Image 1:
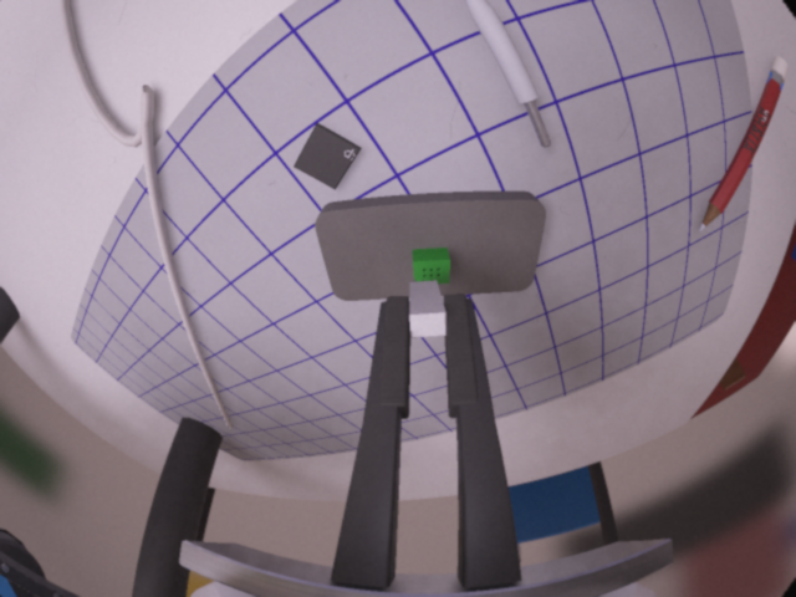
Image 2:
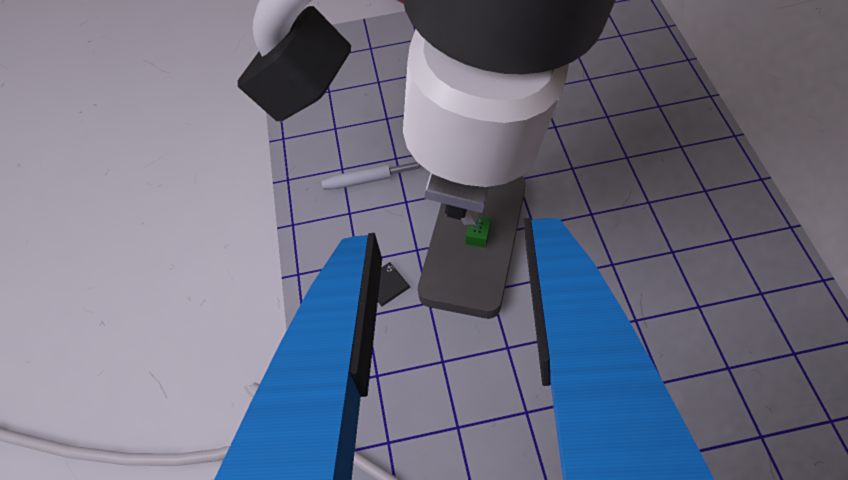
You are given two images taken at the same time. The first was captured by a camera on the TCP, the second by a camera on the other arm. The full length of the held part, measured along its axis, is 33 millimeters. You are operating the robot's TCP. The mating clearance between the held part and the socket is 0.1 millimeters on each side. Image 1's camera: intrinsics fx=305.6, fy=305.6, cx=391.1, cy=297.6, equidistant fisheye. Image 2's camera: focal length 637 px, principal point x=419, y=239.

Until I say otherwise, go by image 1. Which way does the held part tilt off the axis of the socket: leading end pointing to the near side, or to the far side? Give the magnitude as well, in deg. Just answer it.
21° to the far side
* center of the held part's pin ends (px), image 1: x=422, y=284
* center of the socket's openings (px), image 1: x=431, y=272
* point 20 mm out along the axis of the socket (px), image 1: x=436, y=310
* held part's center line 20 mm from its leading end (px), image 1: x=425, y=305
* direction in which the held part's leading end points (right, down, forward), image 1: [0.06, -0.34, 0.94]
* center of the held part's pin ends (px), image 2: x=476, y=225
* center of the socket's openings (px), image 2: x=478, y=227
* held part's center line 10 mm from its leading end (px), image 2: x=469, y=213
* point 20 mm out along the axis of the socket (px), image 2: x=478, y=204
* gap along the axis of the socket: 0.70 cm
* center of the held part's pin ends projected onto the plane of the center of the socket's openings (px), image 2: x=476, y=232
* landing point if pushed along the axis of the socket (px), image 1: x=421, y=272
